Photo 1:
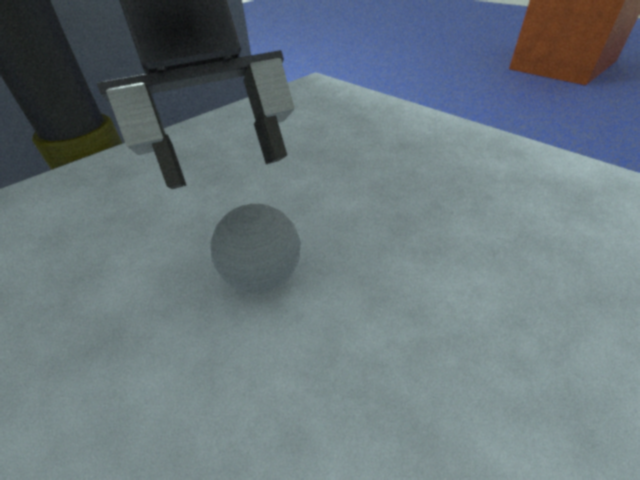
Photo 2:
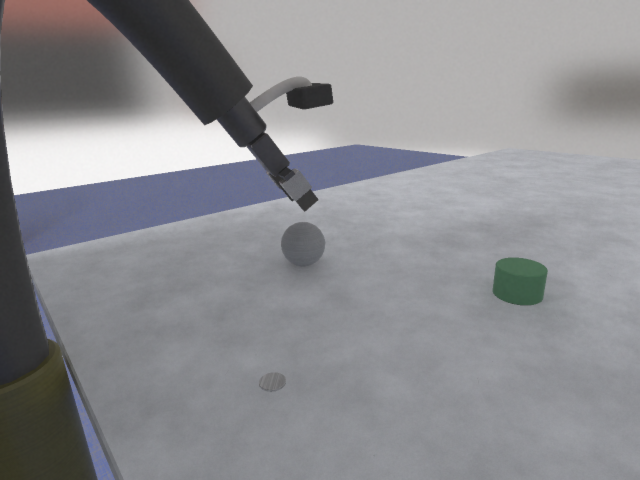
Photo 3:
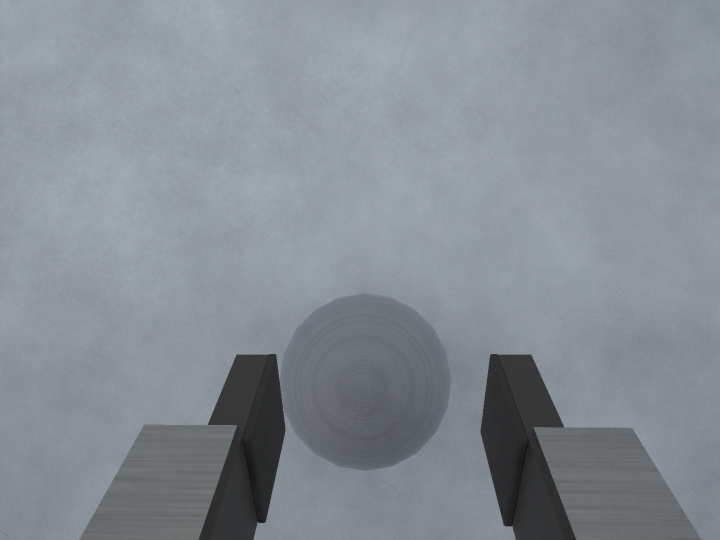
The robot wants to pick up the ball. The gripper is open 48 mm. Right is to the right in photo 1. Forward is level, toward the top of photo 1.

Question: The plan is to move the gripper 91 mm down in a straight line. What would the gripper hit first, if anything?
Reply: The ball
